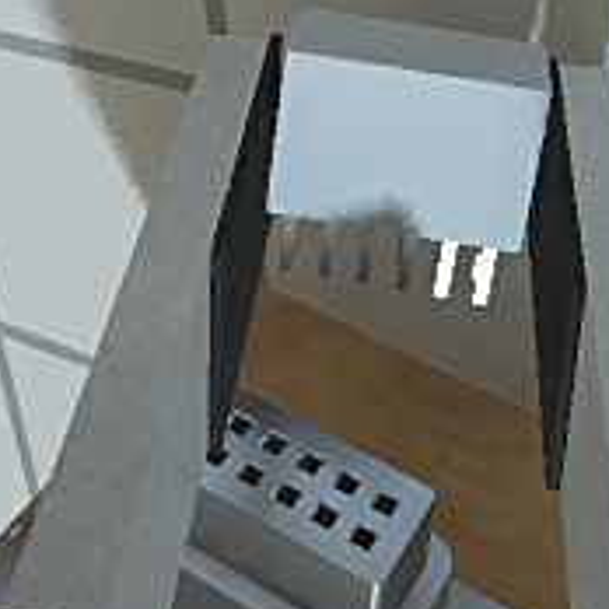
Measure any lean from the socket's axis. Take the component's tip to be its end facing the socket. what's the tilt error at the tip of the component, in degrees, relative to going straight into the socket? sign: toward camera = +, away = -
+7°
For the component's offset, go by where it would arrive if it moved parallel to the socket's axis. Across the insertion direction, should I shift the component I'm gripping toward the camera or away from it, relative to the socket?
I should shift it toward the camera.
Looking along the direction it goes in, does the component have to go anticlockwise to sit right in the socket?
No
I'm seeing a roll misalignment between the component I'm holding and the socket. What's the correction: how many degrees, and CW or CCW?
25° CW
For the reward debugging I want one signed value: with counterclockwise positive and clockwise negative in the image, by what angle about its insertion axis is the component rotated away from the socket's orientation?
25°
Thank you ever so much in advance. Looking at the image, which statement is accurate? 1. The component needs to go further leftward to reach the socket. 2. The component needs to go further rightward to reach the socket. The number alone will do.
1
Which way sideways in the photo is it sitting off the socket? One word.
right
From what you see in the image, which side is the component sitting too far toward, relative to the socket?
The right
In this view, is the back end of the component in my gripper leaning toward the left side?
No
